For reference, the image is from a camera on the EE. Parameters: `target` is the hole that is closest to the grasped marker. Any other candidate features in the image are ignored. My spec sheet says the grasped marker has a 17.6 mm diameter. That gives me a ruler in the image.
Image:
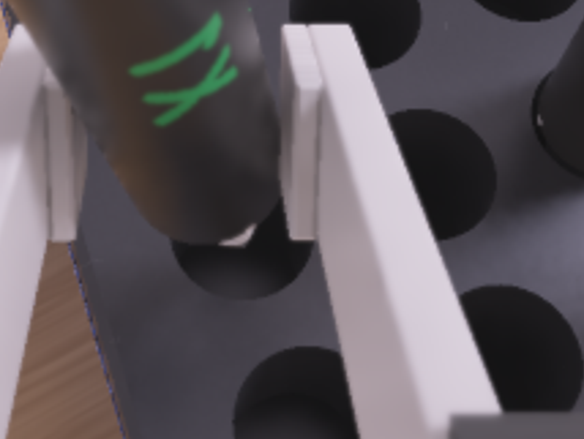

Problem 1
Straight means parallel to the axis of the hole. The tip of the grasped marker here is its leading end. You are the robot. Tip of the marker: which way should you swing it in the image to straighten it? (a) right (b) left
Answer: b

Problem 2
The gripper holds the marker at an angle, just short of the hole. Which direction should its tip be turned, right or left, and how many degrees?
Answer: Left, 9 degrees

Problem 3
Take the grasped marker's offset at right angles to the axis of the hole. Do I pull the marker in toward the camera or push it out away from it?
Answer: Push it out away from the camera, 4.0 mm.

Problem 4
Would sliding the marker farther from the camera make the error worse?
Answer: No

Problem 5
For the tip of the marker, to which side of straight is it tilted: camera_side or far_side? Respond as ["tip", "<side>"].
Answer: ["tip", "far_side"]
